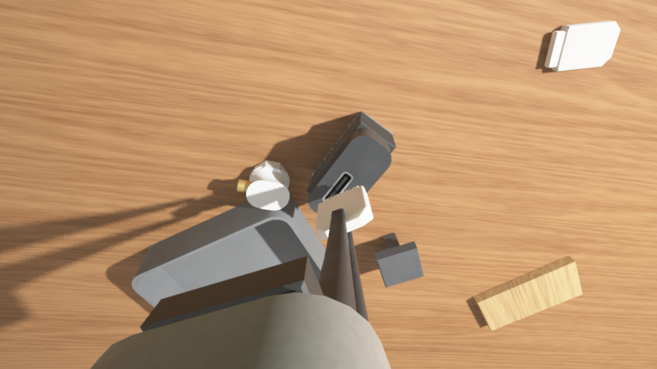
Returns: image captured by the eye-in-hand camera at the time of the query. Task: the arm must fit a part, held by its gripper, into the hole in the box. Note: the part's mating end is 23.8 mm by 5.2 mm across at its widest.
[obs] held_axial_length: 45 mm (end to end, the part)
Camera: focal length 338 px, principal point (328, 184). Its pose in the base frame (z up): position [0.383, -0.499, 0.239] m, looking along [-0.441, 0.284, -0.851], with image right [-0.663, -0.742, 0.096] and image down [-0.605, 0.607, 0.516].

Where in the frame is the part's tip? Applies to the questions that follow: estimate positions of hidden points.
(342, 196)

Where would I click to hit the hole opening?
(337, 188)

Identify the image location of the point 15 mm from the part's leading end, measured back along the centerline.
(342, 205)

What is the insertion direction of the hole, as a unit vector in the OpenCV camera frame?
[0.10, -0.40, 0.91]

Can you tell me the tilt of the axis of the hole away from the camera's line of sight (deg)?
24 deg

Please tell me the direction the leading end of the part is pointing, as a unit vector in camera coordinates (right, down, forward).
[0.02, -0.32, 0.95]

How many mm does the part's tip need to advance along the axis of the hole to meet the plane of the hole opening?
11.2 mm

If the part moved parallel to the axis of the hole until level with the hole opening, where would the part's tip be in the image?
(343, 188)

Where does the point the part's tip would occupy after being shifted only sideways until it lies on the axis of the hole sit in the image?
(336, 196)

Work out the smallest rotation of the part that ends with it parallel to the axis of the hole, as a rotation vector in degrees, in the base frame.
[-7, -1, 2]

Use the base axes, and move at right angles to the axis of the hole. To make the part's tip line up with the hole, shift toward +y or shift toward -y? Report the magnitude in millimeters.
+y, 2.7 mm

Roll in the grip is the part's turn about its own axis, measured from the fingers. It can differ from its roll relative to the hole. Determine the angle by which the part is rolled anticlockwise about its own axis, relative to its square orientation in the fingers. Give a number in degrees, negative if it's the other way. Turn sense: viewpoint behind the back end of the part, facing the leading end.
6

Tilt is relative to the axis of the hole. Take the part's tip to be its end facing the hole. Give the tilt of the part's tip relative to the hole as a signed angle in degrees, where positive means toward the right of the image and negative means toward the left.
-4°

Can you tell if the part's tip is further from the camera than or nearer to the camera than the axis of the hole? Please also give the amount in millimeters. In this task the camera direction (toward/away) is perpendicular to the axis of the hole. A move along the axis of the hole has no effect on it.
Nearer, 0.5 mm

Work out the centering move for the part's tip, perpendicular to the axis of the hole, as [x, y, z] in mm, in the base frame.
[2.4, 2.7, -0.7]

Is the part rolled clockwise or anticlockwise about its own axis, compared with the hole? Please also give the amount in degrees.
Clockwise, 29 deg

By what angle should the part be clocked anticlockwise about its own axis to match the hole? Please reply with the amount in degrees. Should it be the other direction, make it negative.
29

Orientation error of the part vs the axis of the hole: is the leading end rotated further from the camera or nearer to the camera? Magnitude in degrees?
Further, 5 deg

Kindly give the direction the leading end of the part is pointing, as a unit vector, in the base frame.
[-0.24, 0.07, -0.97]

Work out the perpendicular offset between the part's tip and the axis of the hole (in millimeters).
3.7 mm
